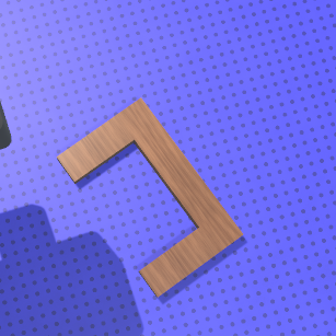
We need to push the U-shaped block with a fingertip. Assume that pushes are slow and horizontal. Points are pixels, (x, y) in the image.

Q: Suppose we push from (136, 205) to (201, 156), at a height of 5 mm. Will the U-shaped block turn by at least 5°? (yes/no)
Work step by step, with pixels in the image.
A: In the image, it goes mostly right.
The center of mass is at (158, 189).
The push's line passes through the center of mass.
Pushing right, through the center of mass, slides it with almost no turn.
Answer: no
